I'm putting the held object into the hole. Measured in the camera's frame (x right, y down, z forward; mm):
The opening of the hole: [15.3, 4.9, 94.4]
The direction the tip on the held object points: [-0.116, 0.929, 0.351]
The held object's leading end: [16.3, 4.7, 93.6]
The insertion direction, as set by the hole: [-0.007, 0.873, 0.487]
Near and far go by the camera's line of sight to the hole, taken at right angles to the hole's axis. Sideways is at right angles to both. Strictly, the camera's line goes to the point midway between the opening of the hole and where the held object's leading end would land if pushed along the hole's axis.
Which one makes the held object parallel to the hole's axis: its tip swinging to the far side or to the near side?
Far side
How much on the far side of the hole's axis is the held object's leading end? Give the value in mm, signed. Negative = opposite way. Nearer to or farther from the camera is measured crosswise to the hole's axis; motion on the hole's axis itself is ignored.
-0.4
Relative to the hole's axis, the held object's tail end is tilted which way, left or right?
Right
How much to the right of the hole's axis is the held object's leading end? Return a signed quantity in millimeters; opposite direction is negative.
1.1
